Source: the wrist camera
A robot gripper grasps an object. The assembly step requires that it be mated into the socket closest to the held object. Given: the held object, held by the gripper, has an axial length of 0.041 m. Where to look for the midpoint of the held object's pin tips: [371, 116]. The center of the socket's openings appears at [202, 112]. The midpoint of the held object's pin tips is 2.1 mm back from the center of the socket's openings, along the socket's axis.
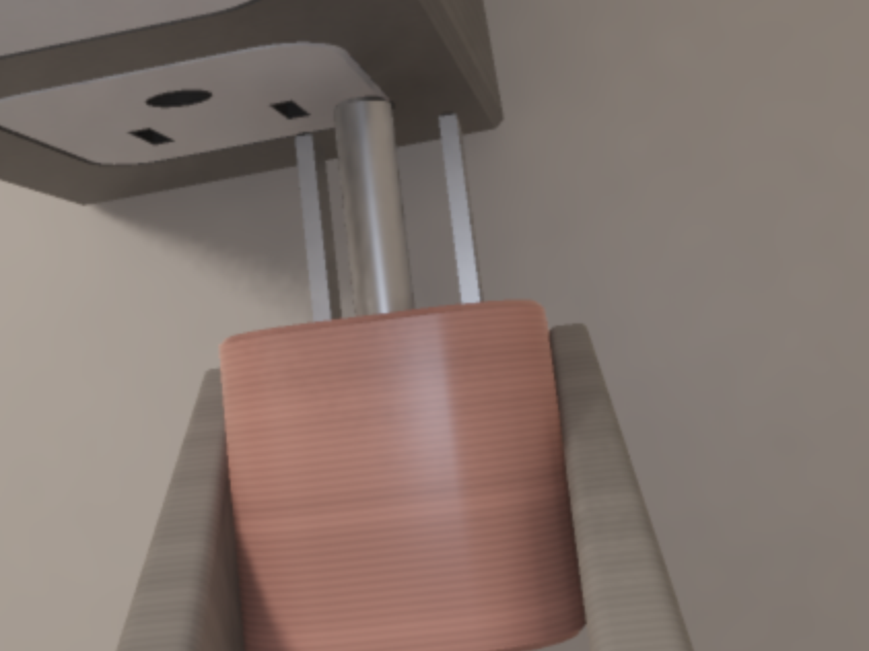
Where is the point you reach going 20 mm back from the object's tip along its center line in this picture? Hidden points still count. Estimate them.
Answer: [398, 352]
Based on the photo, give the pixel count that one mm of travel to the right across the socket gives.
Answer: 12.0
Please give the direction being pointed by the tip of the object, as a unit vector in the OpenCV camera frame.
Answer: [-0.12, -0.97, 0.22]
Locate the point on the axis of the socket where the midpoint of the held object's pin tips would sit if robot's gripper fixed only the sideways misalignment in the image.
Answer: [205, 136]
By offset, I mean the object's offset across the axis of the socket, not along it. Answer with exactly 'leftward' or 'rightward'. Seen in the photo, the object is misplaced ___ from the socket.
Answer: rightward
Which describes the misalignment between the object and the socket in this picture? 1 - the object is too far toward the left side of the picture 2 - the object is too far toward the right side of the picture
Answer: 2
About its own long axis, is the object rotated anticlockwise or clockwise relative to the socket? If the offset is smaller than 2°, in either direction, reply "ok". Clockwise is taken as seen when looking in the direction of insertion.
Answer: Clockwise
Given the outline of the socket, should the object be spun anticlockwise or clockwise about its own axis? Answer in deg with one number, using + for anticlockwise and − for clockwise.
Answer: 3.3
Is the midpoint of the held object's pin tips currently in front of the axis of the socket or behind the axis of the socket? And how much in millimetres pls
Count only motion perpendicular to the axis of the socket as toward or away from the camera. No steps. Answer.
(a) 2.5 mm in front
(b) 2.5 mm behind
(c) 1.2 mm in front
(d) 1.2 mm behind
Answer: d
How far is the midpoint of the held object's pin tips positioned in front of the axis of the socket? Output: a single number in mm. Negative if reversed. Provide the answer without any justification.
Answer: -1.2
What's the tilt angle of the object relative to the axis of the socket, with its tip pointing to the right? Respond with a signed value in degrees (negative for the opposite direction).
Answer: 2.2
